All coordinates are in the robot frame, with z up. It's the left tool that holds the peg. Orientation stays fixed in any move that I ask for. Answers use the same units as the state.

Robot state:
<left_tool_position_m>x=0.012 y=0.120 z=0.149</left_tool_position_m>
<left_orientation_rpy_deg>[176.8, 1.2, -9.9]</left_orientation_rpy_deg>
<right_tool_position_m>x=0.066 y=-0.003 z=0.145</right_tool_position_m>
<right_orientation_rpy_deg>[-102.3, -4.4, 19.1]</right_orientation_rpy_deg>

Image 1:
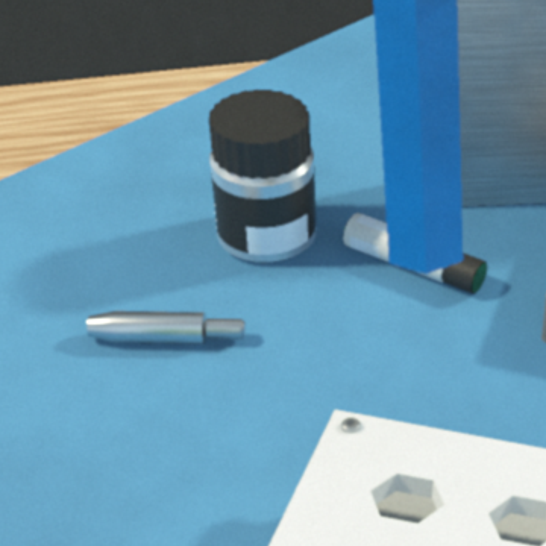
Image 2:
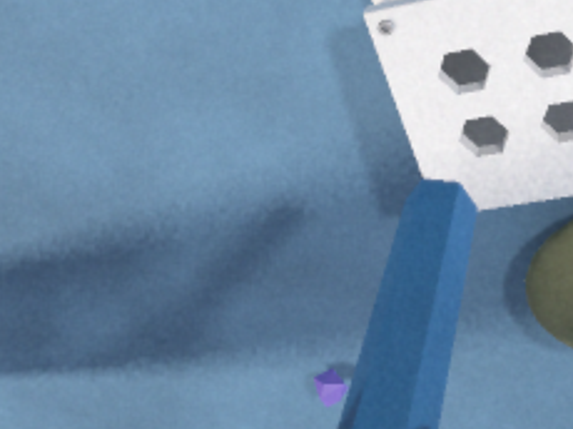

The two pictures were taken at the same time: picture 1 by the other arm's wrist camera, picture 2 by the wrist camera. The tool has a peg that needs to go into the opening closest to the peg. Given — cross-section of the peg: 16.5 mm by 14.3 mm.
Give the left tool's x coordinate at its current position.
0.012 m
